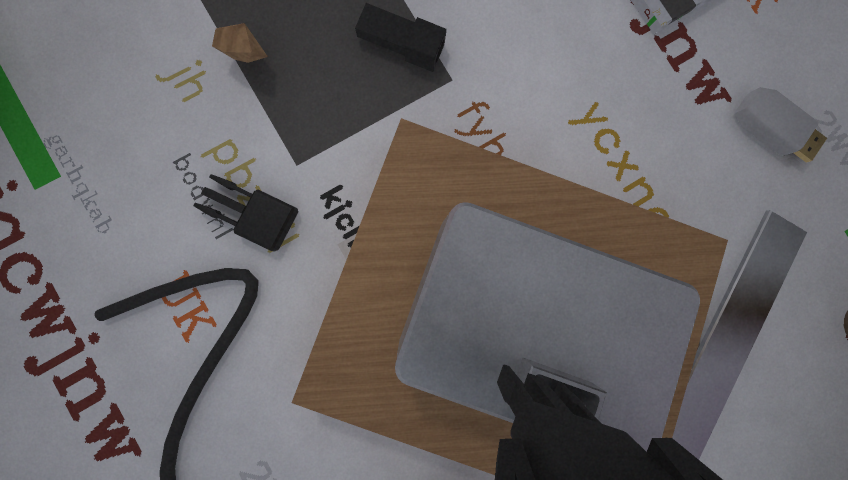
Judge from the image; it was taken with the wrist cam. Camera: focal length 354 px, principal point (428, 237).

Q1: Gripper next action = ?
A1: Swing the held clip's tail end 6° up in the image, pivoting on its tip. Shift the held clip 12.6 mm right and 6.6 mm down in the image. Then push it straight in.
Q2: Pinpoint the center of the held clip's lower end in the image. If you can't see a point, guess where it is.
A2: (530, 383)
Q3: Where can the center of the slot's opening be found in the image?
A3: (564, 395)
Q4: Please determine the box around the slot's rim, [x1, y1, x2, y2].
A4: [530, 374, 599, 417]
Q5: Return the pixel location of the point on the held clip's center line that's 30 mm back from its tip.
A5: (597, 471)
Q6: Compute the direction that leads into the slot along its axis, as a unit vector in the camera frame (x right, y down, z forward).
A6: [-0.05, 0.08, 1.00]
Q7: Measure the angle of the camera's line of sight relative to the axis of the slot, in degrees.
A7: 29°
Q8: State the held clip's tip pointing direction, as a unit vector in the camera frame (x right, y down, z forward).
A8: [-0.05, -0.03, 1.00]
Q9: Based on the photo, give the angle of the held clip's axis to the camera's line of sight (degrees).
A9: 30°
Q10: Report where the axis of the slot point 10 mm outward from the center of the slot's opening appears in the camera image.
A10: (583, 411)
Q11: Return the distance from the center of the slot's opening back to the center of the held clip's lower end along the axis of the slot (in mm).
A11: 10.4 mm
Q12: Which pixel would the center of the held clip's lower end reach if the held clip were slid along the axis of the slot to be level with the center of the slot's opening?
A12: (517, 370)
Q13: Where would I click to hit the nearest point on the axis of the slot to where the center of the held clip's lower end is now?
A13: (584, 411)
